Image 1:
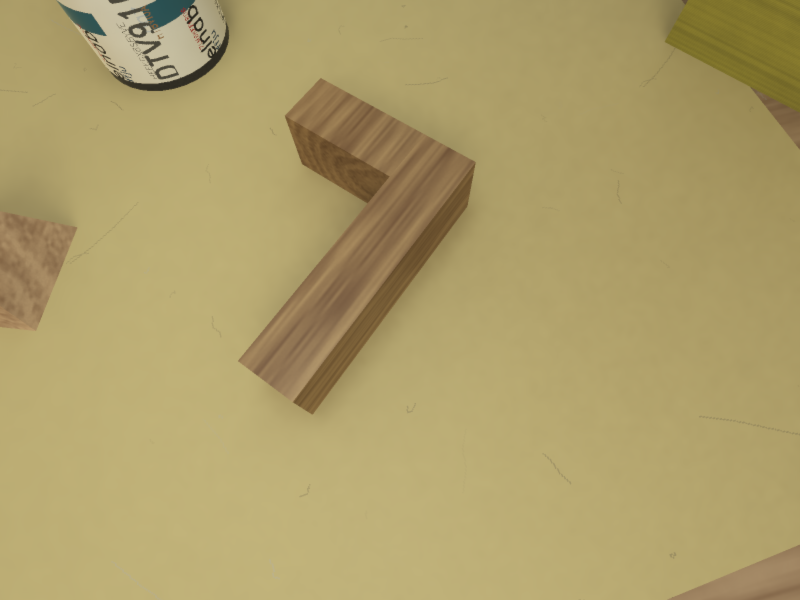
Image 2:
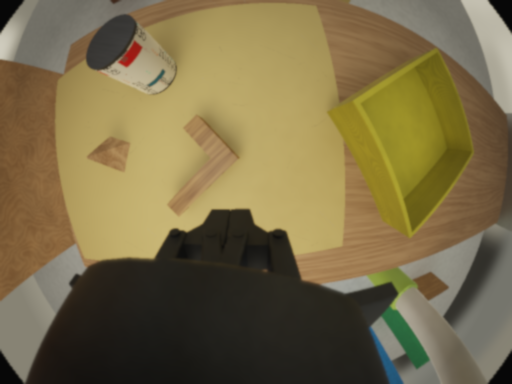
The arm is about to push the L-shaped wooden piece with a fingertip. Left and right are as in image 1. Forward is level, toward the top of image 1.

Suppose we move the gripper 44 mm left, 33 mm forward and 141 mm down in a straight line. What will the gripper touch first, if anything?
The L-shaped wooden piece
